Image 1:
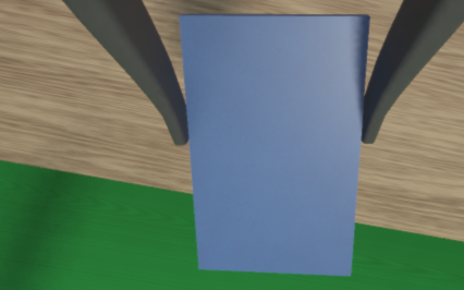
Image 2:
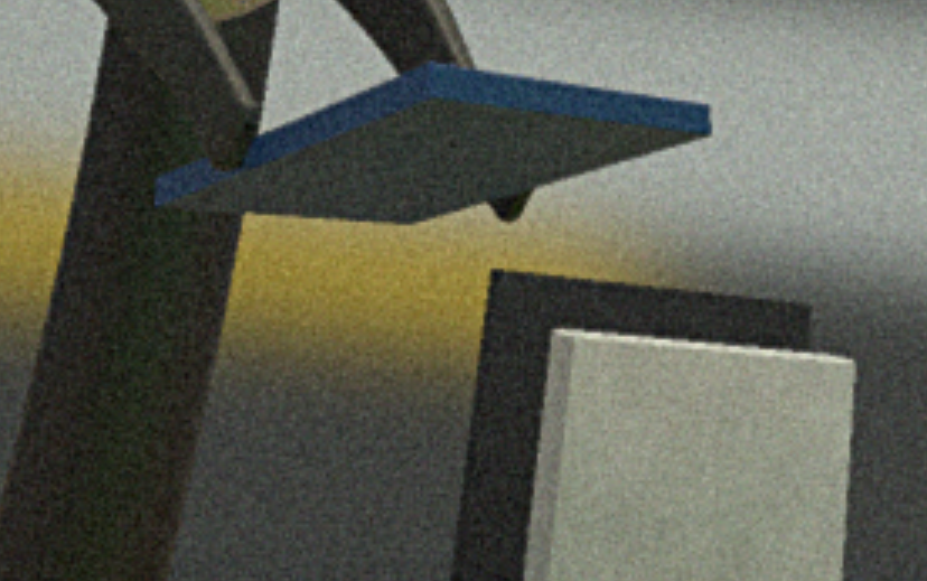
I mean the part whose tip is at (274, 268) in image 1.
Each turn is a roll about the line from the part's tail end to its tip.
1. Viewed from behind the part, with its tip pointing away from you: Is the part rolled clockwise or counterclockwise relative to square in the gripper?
Clockwise

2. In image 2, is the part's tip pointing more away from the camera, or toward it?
Toward

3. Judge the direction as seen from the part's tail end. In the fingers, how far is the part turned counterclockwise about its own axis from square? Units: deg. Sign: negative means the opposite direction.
-5

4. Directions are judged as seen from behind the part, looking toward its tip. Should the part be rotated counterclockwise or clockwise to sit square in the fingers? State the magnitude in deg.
5 deg counterclockwise
